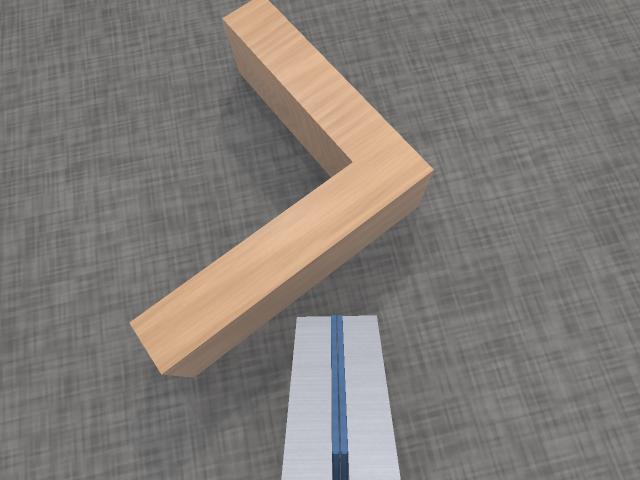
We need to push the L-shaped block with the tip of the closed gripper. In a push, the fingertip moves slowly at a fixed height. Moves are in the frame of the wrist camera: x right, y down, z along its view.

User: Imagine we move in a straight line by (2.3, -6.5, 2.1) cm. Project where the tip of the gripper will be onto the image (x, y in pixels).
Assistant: (409, 117)

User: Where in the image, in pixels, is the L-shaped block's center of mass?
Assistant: (299, 183)

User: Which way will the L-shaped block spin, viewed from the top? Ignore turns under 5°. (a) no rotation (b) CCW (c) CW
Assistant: b
